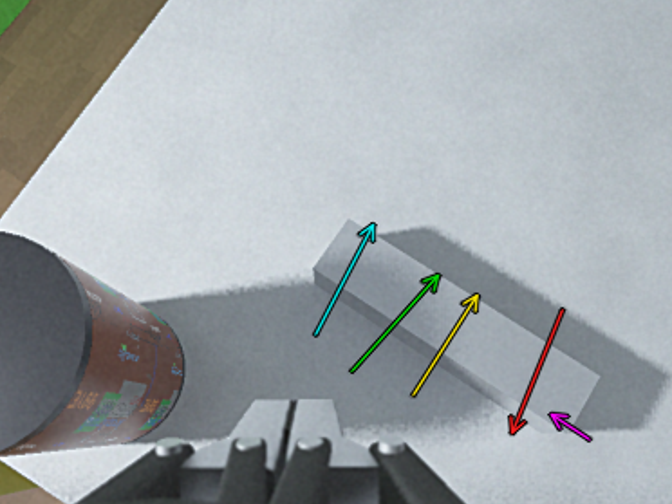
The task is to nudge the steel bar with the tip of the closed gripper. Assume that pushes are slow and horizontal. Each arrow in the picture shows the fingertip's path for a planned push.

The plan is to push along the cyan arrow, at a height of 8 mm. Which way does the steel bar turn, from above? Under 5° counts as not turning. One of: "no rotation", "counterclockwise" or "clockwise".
clockwise
